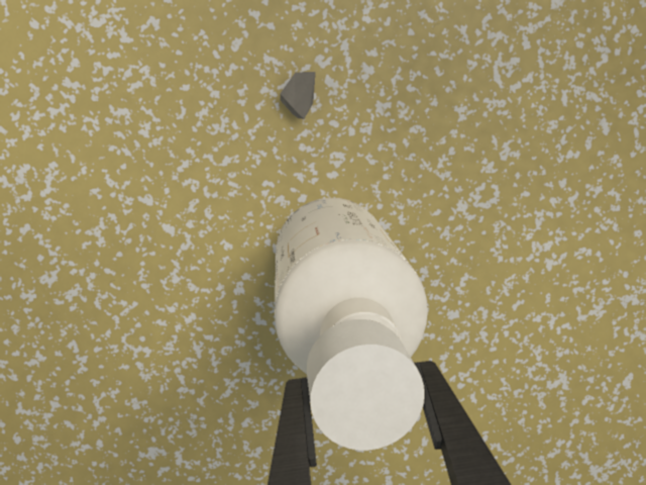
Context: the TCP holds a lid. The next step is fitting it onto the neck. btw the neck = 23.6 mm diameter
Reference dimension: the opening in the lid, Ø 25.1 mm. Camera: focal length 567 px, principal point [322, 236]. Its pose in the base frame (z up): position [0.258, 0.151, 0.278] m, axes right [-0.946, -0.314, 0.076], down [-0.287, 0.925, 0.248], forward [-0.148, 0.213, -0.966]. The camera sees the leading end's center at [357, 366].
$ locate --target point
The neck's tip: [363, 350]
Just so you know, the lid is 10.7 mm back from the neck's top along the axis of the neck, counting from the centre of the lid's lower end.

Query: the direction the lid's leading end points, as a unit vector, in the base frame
[-0.01, 0.04, -1.00]

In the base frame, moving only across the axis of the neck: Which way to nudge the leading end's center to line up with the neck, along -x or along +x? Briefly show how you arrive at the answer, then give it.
Move right ≈ 3.0 mm, along [-0.82, -0.57, 0.00]
Move to the far side ≈ 1.1 mm, along [-0.57, 0.82, 0.00]
x: 3.0 × -0.82 + 1.1 × -0.57 = -3.1 mm
Final answer: -x

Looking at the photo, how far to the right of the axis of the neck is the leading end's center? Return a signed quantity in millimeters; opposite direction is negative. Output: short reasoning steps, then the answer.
Leading end at [357, 366], neck at [363, 350]
Gap along the axis ≈ 10.7 mm
Pushed straight on, it lands at [352, 349]
Its miss has a component of 10.1 px left
Scale that way ≈ 3.4 px/mm
Offset = 10.1 / 3.4 = 3.0 mm
Final answer: -3.0

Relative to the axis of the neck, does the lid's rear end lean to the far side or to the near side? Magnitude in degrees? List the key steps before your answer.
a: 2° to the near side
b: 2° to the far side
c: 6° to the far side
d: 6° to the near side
Leading end at [357, 366]
10 mm back along its center line: [362, 383]
If it were straight, that would be at [362, 385]
The difference has a component of 1.3 px to the near side
At about 3.47 px/mm, that's 1.3 / 3.47 = 0.4 mm
Its rear end leans asin(0.4 / 10) = 2° that way, so its leading end points to the far side
Final answer: a

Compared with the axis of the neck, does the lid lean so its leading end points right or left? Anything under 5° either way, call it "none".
none

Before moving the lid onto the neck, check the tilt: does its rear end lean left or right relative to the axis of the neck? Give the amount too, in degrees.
Right, 1°

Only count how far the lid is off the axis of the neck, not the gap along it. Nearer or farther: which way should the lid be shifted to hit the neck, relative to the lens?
Farther

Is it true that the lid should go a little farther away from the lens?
Yes

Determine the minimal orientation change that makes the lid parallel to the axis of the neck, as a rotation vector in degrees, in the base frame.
[-2, 0, 0]
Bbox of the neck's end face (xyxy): [324, 314, 400, 384]
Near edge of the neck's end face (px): [352, 316]
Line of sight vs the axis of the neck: 27°
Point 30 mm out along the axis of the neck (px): [380, 404]
